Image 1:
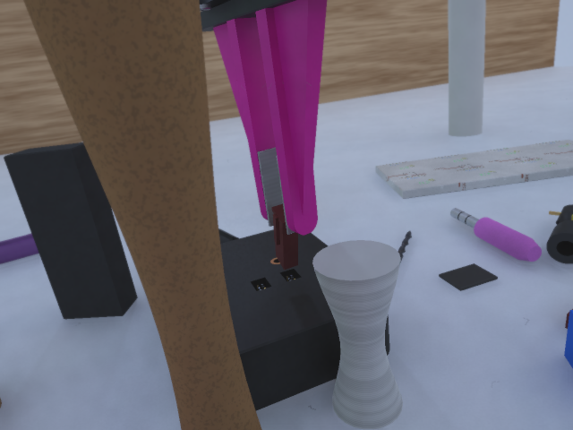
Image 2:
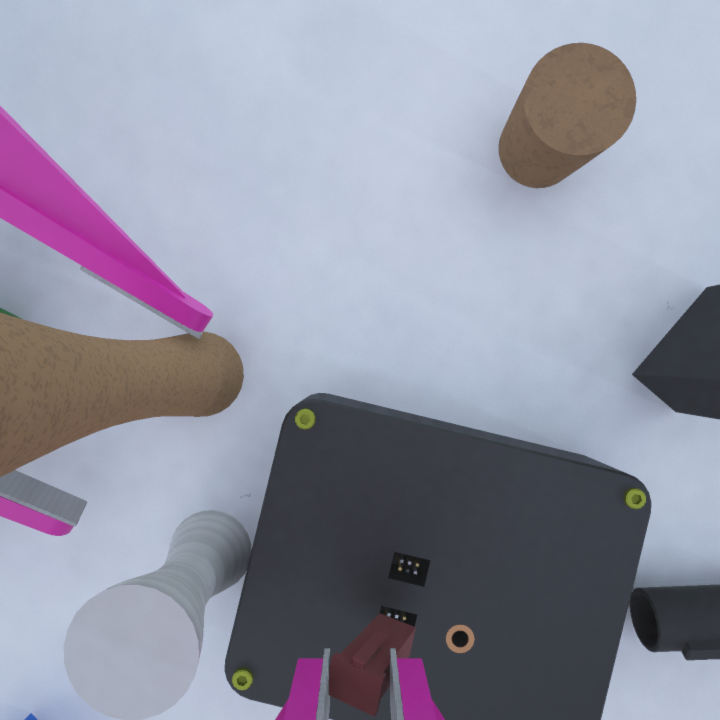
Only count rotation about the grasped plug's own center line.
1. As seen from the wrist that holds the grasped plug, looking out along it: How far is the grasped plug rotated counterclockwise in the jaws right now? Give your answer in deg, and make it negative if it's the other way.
-14

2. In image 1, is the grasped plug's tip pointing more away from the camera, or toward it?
Away
